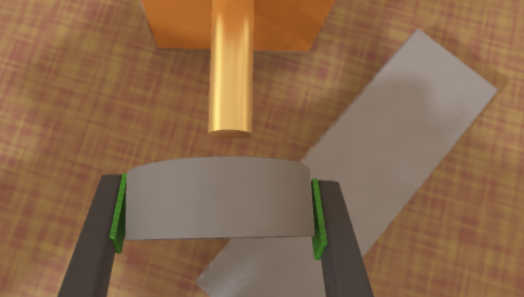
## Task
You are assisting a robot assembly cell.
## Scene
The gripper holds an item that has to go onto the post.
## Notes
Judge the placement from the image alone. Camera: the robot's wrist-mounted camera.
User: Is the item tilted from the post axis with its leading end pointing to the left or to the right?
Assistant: Left

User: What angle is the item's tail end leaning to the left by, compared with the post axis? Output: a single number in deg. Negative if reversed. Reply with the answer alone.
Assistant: -3

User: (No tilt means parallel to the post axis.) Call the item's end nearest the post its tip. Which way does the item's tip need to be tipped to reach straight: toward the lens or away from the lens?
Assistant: Toward the lens, by 2°.

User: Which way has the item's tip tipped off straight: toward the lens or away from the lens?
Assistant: Away from the lens, by 2°.
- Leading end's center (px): (218,174)
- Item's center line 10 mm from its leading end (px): (219,208)
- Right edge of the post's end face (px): (251,135)
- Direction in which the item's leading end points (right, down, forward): [-0.02, -0.97, 0.23]
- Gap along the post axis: 12 mm
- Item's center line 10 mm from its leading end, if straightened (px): (217,208)
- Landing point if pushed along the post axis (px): (219,133)
